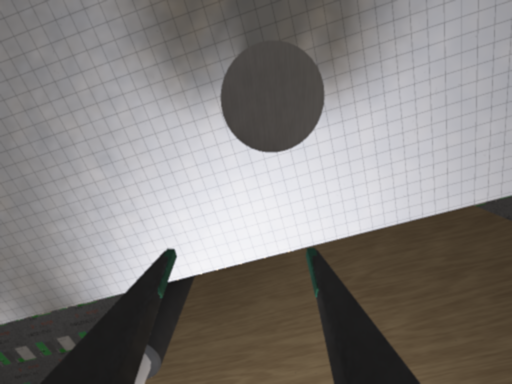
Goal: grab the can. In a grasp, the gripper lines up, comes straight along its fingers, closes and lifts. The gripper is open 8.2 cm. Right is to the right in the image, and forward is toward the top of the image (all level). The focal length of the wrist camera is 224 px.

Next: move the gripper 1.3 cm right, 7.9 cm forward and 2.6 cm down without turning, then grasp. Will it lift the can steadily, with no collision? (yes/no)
yes

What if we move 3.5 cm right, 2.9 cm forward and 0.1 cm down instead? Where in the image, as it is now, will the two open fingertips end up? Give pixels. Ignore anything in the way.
(230, 209) and (368, 209)

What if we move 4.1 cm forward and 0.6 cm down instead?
(171, 188) and (308, 187)
